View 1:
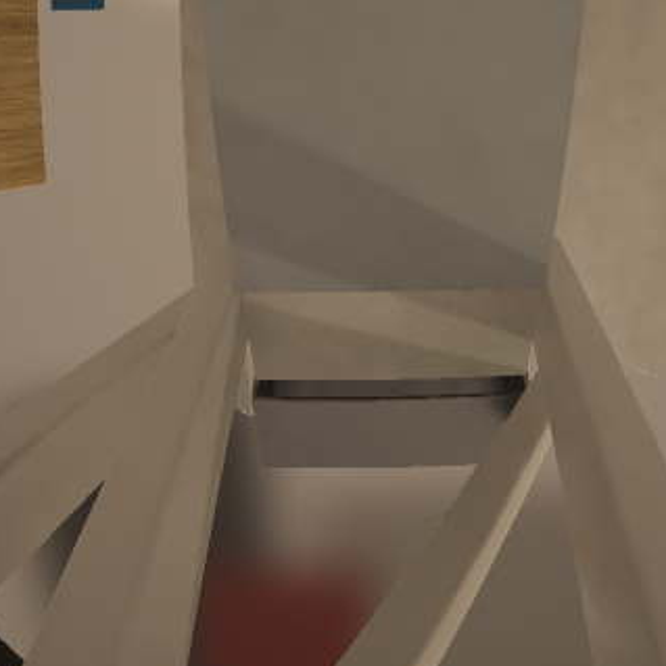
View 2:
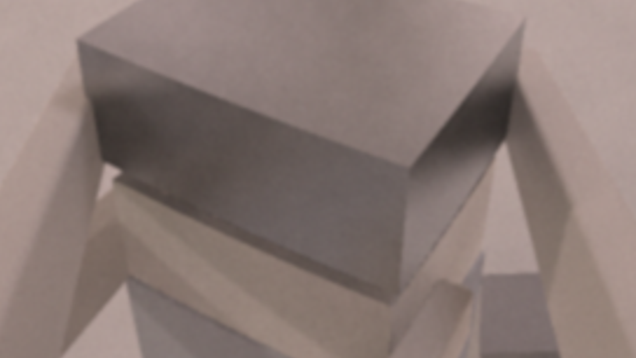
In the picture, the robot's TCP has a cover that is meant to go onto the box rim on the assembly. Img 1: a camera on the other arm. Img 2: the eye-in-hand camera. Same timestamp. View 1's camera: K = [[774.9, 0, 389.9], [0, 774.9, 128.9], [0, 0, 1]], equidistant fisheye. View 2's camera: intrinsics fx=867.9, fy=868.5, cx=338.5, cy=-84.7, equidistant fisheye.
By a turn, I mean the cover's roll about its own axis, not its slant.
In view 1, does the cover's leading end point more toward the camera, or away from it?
toward

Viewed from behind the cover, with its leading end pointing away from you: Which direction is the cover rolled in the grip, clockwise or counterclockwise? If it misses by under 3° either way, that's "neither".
clockwise

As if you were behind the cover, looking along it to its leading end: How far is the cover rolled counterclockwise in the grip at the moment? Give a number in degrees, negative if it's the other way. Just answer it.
-32
